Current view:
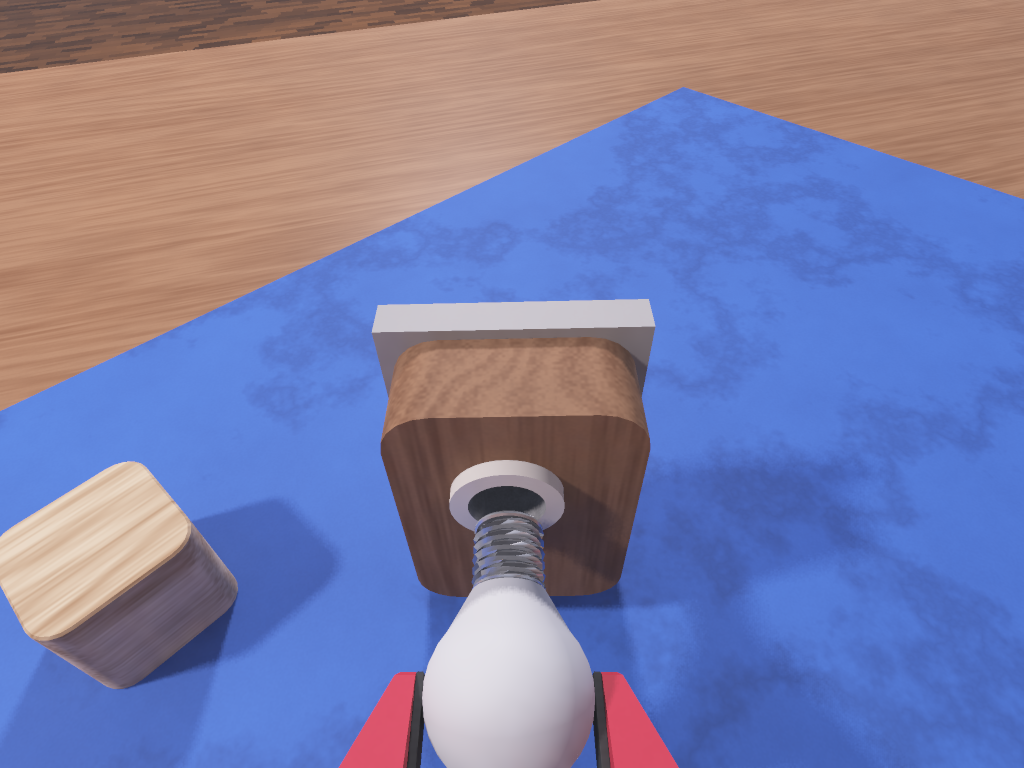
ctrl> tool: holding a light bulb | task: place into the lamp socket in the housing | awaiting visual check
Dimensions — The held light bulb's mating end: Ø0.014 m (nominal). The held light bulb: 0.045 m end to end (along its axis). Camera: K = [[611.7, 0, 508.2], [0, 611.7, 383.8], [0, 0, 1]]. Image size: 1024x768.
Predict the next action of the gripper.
Shift the light bulb 4 mm toward the viewer. Then slide it straight in.

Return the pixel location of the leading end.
[508, 527]

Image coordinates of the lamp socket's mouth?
[507, 508]

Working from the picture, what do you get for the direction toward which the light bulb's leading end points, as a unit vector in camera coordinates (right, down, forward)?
[0.00, -0.73, 0.68]

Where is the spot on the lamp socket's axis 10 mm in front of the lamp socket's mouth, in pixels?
[506, 554]

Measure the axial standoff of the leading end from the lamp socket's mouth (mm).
2 mm

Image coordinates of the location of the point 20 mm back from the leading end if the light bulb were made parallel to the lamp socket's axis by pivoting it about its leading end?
[508, 627]

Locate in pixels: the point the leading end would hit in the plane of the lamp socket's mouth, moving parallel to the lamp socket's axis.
[508, 518]

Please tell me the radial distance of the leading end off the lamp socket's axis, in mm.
4 mm
